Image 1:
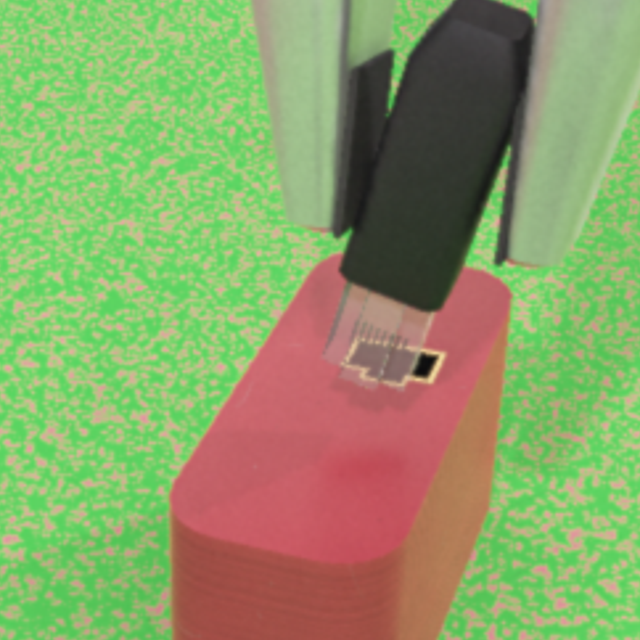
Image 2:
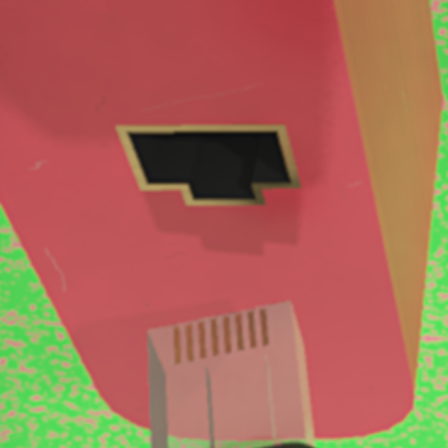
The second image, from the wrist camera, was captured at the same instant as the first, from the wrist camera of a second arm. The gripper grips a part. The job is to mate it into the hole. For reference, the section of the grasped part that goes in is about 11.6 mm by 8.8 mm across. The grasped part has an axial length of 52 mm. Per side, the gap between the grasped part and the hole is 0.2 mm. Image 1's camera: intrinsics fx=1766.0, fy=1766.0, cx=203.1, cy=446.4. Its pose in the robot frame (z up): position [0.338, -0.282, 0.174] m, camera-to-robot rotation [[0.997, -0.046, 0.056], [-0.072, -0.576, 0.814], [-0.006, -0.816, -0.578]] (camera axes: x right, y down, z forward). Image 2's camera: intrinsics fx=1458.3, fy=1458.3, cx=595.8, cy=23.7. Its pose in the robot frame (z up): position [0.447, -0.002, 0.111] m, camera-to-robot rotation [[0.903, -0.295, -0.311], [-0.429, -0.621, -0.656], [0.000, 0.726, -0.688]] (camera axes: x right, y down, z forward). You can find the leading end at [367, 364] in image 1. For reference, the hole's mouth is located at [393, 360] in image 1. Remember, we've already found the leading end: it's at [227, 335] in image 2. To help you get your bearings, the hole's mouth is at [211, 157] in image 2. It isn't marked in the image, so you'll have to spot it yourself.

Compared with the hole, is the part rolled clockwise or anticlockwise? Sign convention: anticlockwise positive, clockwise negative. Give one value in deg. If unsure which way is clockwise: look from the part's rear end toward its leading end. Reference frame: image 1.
0
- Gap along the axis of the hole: 7.7 mm
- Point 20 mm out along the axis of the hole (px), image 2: [159, 380]
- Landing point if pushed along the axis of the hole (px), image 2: [242, 258]
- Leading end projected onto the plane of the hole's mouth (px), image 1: [364, 412]
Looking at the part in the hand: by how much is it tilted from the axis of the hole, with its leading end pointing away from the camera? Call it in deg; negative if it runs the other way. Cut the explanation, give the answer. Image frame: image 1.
2
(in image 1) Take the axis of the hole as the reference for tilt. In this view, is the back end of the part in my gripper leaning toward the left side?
No
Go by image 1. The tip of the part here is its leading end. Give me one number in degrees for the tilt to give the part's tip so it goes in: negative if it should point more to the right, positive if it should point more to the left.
-13°
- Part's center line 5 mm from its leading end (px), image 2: [231, 386]
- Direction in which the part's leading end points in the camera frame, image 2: [-0.23, -0.69, 0.68]
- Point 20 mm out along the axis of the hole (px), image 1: [401, 235]
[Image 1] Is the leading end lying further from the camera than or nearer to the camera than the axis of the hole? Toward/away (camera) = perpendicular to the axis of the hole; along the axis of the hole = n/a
Nearer
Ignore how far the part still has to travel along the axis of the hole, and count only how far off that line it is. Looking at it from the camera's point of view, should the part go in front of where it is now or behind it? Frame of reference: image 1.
behind
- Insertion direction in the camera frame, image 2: [0.00, -0.73, 0.69]
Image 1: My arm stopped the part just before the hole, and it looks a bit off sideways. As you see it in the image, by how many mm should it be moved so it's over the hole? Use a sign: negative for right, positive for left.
-3.5 mm
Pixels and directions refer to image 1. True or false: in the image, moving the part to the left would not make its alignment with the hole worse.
False
